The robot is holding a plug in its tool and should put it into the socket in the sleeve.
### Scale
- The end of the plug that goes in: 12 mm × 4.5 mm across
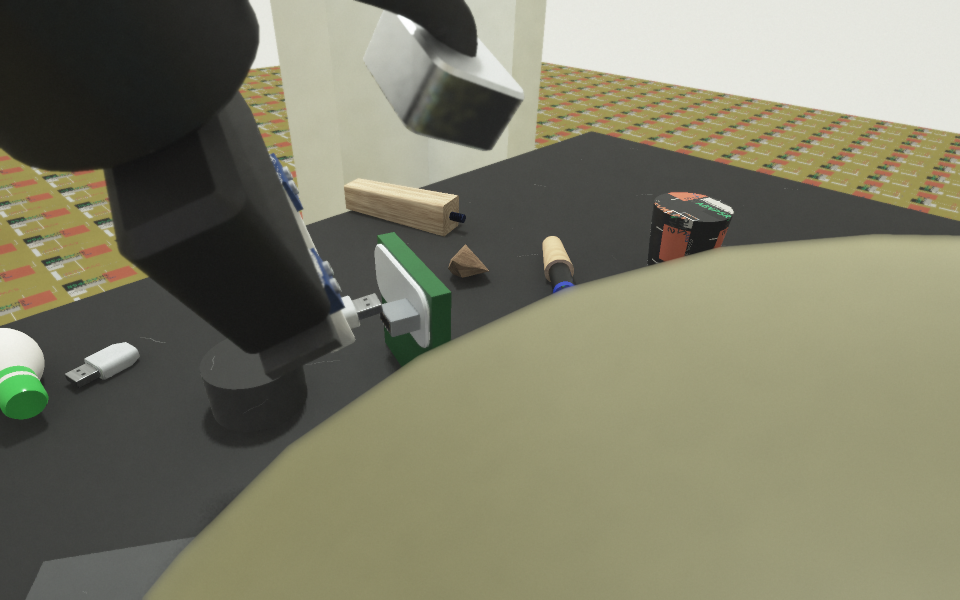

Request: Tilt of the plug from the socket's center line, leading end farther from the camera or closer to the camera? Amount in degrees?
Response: closer, 9 degrees
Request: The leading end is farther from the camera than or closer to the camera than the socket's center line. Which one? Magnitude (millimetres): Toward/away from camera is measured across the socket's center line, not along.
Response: closer, 8 mm
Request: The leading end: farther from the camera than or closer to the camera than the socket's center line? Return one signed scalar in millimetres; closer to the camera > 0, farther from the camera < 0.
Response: 8
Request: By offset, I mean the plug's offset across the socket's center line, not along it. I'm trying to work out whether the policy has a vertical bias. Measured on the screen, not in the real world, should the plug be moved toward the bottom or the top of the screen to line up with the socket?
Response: Bottom
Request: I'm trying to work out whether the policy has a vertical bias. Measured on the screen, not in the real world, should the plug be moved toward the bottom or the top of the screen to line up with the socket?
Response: Bottom
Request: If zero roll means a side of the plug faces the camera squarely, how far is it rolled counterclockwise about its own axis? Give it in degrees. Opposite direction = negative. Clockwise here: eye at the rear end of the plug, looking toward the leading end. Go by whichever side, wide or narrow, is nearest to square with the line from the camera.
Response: -31
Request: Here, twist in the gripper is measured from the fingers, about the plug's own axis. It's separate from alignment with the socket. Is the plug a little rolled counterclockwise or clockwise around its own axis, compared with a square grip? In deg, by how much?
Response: counterclockwise, 26 degrees
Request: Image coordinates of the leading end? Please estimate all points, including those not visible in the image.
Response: [379, 302]
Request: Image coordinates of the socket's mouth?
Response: [385, 321]
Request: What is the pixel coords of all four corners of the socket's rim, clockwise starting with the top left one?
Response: [380, 310], [389, 323], [390, 332], [380, 318]
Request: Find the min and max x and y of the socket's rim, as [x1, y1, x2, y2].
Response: [380, 310, 390, 332]
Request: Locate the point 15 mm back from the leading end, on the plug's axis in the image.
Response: [348, 312]
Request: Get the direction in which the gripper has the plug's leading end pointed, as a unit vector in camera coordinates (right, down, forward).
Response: [0.91, -0.31, 0.28]
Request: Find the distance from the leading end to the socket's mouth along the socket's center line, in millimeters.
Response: 2 mm
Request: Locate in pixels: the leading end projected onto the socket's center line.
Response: [380, 322]
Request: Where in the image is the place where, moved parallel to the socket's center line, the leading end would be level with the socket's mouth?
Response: [384, 301]
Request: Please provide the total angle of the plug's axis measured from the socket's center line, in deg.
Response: 10 degrees
